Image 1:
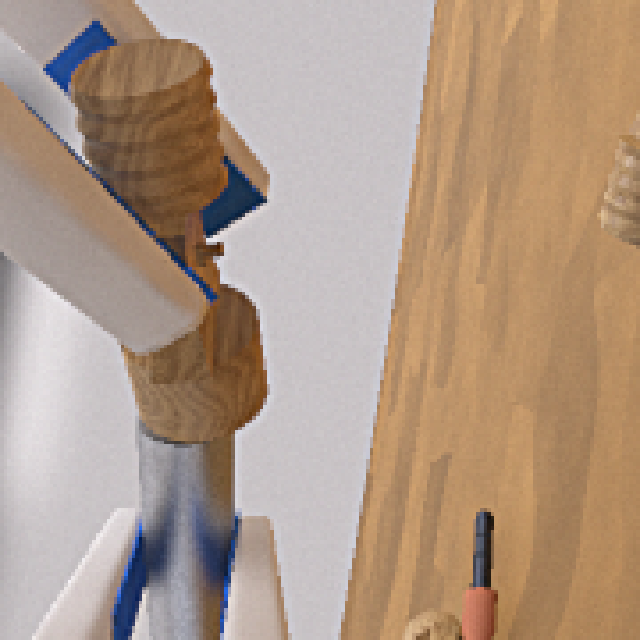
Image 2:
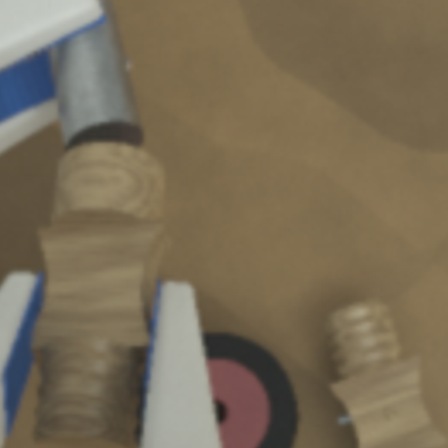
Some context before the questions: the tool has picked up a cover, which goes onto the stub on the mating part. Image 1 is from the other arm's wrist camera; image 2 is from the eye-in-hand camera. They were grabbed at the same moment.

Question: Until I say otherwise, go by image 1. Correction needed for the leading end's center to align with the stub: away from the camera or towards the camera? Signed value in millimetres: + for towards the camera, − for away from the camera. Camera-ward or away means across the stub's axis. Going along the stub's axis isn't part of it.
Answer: -0.8
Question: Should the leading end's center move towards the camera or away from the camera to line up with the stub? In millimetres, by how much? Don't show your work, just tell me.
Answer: 0.8 mm away
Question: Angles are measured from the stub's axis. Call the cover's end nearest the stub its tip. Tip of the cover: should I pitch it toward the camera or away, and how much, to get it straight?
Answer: Toward, 14°
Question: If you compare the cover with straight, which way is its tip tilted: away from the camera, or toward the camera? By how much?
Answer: Away from the camera, 14 degrees
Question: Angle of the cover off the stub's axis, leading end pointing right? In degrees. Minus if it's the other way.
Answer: +8
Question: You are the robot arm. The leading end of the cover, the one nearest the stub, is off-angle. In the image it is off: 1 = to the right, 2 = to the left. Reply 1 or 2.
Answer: 1
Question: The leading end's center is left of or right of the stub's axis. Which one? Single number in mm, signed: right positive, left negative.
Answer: +3.1
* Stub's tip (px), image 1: (185, 419)
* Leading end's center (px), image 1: (202, 394)
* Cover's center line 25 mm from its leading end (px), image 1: (179, 280)
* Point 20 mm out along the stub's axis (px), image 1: (183, 316)
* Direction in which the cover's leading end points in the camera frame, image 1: [0.09, 0.69, 0.72]
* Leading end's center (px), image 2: (111, 170)
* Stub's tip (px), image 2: (105, 143)
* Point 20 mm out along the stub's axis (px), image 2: (122, 224)
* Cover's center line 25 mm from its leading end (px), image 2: (100, 274)
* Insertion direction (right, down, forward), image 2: [-0.22, -0.86, 0.46]
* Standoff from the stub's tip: 5.3 mm
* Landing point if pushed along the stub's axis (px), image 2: (107, 150)
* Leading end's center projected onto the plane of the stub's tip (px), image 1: (202, 420)
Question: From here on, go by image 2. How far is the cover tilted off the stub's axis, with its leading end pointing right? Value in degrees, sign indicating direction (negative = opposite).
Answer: +15
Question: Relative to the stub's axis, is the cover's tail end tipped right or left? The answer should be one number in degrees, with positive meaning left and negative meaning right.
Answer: +15
